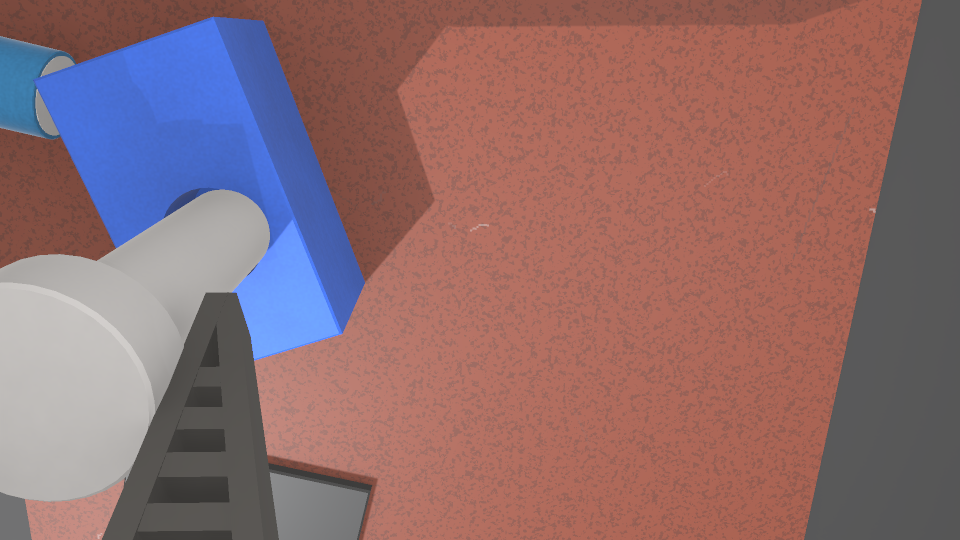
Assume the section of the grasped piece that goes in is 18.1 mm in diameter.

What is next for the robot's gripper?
Shift the grasped piece 4.3 mm left and 2.2 mm down in the image. Then slide it straight in.
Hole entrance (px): (212, 237)
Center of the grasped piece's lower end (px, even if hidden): (229, 229)
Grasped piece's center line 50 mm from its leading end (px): (121, 320)
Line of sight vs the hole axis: 25 degrees
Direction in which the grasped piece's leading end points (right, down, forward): [-0.01, -0.32, 0.95]
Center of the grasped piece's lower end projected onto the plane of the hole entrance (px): (231, 227)
